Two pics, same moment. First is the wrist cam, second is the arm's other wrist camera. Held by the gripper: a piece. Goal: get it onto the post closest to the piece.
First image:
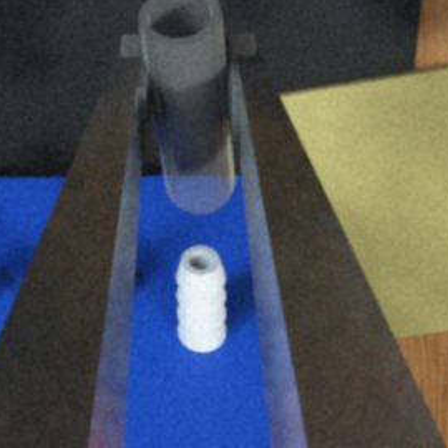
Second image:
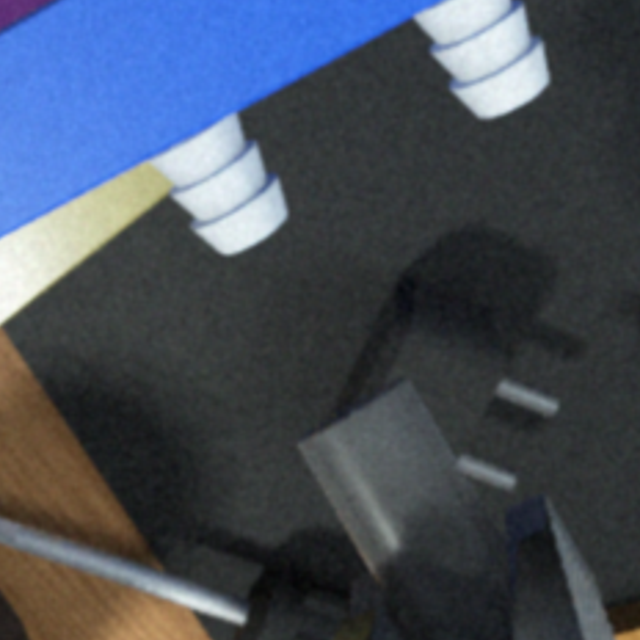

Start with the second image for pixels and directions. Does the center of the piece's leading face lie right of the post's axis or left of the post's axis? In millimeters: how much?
1.7 mm left

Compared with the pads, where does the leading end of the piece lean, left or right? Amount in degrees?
4 degrees left

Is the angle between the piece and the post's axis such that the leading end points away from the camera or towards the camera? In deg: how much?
21 degrees away

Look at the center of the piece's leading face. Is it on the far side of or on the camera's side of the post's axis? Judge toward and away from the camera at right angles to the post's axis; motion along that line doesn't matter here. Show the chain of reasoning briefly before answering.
The second image: leading end at (351, 408), post at (254, 232)
The first image: leading end at (200, 180), post at (200, 260)
Let g be the gap along the axis, d the offset away from the second image's camera, and s the offset to the right in the second image
s ≈ -1.7 mm
In the second image it looks 26.0 mm out along the axis: 0.97 g - 0.25 d = 26.0
In the first image it looks 16.1 mm out along the axis: 0.76 g + 0.63 d + 0.19 s = 16.1
Solving: g = 25.6 mm, d = -4.8 mm
=> Camera's side
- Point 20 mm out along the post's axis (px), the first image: (199, 188)
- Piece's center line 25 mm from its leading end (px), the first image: (191, 110)
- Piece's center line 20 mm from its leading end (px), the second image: (430, 542)
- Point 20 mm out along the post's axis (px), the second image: (333, 355)
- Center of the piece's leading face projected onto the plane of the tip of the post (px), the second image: (247, 247)
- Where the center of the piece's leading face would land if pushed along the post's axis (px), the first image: (201, 276)
